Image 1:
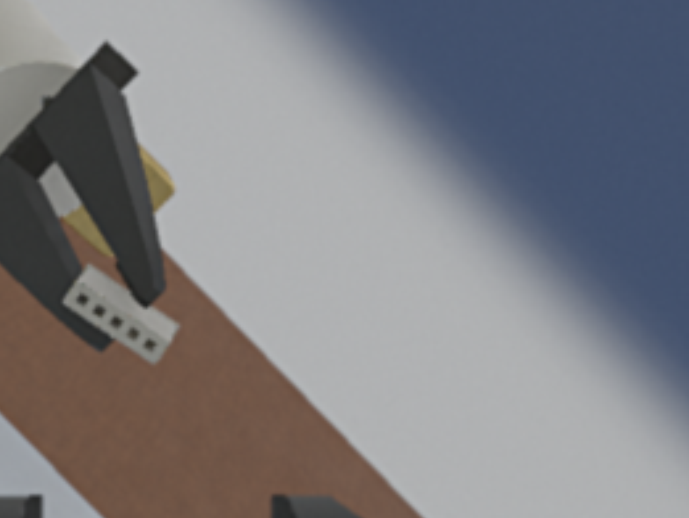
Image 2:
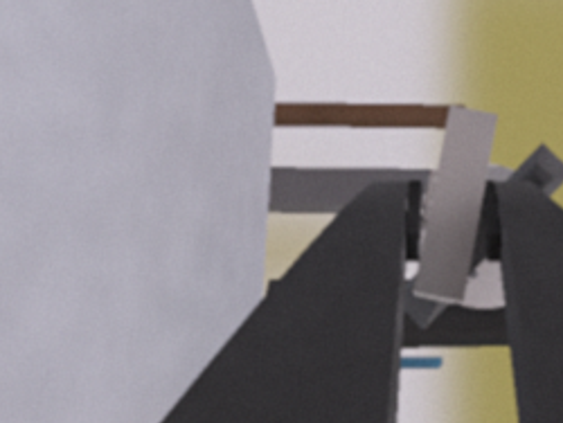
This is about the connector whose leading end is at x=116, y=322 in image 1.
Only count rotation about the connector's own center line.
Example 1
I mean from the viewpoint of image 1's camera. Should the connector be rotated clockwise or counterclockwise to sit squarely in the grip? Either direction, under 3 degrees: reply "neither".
Clockwise
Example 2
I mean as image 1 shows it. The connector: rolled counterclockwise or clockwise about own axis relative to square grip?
Counterclockwise
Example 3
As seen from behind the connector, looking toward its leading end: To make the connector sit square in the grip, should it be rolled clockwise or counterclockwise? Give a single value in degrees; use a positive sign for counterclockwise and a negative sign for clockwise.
11.2
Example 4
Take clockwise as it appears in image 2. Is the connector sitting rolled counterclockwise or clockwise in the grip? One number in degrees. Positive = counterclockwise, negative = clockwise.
-11.2
